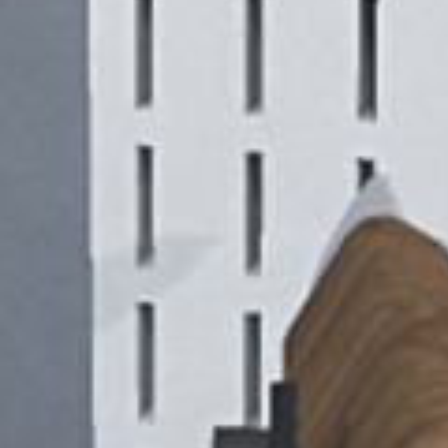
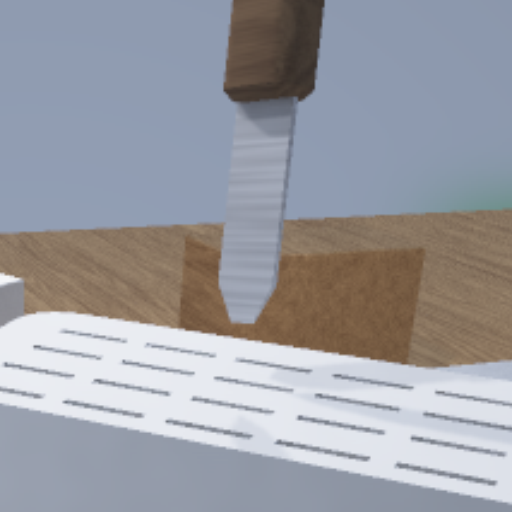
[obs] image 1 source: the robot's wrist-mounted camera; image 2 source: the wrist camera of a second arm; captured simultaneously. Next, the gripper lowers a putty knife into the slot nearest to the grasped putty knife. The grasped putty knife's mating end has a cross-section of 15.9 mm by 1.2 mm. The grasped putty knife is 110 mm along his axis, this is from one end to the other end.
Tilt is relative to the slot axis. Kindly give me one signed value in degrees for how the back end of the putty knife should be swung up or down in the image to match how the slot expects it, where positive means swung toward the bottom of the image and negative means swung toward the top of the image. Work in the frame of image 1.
+3.5°
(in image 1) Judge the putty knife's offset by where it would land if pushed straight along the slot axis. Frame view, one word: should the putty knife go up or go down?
down
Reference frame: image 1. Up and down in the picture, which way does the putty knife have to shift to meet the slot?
Down
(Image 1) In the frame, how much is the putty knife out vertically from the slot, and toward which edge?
4 mm, toward the top edge
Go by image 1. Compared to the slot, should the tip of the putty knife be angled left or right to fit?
Right.
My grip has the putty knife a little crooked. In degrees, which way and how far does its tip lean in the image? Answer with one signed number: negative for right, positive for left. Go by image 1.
14.4°
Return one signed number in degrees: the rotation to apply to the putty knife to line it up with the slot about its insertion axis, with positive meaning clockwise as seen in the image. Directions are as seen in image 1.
-30.2
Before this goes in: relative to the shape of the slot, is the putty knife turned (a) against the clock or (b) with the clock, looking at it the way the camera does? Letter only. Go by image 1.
b
